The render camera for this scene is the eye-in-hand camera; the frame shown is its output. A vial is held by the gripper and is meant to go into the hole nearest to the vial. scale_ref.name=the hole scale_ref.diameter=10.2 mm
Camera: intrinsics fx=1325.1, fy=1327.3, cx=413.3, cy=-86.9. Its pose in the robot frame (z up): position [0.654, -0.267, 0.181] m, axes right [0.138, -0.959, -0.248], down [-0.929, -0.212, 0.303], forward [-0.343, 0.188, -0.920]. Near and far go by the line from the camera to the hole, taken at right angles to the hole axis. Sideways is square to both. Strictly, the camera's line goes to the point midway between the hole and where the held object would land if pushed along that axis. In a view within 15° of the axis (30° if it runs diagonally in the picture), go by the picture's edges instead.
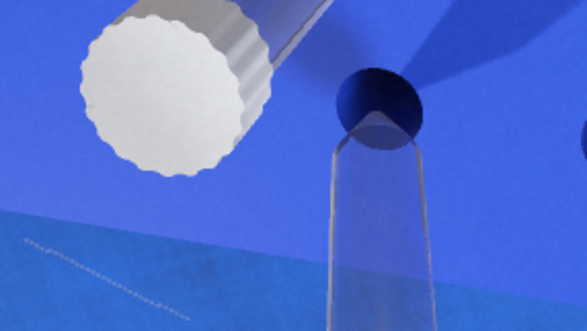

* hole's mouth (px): (379,109)
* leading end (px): (375,120)
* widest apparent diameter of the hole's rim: 91 px
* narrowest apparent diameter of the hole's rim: 78 px
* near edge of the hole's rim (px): (400,75)
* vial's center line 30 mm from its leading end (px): (380,300)
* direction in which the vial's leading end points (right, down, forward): [-0.04, -0.39, 0.92]
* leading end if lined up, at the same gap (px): (372,120)
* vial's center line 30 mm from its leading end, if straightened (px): (283,271)
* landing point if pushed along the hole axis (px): (382,109)

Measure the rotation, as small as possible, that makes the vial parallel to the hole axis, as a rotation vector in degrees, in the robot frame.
[-17, 2, 0]

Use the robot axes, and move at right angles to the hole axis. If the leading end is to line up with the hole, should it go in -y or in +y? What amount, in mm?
0 mm

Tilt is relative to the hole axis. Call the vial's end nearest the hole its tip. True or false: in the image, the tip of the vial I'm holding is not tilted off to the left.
False

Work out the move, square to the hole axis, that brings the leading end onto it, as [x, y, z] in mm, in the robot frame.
[-0.1, 0.4, 0.0]
